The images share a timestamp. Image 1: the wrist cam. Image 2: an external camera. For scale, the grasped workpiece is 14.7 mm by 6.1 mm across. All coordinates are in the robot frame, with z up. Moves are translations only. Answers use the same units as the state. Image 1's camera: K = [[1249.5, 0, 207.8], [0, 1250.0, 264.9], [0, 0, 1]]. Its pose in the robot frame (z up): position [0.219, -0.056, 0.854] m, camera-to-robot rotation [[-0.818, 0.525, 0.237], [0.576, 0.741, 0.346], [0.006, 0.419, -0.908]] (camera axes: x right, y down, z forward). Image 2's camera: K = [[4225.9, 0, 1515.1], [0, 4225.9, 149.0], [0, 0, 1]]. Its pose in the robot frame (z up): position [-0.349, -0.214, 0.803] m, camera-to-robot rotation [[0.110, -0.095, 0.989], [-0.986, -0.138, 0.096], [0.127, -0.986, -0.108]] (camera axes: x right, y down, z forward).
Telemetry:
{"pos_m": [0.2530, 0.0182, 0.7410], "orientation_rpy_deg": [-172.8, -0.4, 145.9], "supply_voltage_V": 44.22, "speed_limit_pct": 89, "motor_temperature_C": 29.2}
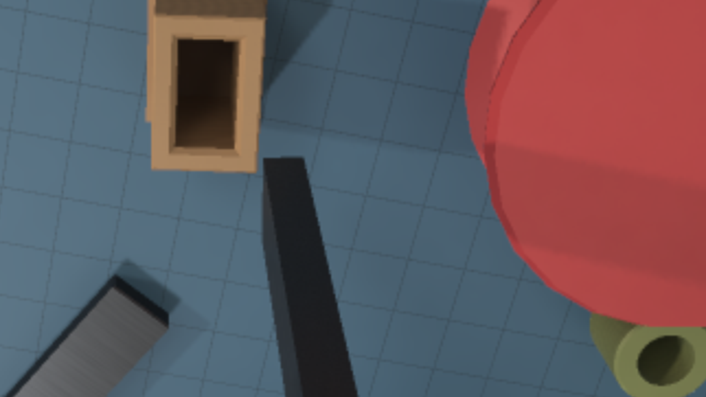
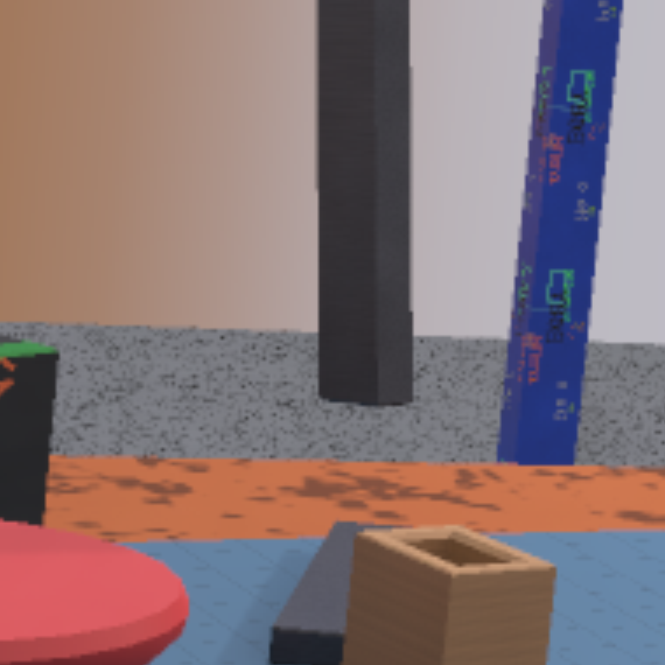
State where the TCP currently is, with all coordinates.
[0.2530, 0.0182, 0.7410]

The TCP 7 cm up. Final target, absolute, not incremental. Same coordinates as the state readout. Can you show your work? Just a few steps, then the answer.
Now at [0.2530, 0.0182, 0.7410]
Move by [0.0000, 0.0000, 0.0700]
x: 0.2530 + 0.0000 = 0.2530
y: 0.0182 + 0.0000 = 0.0182
z: 0.7410 + 0.0700 = 0.8110
So: [0.2530, 0.0182, 0.8110]
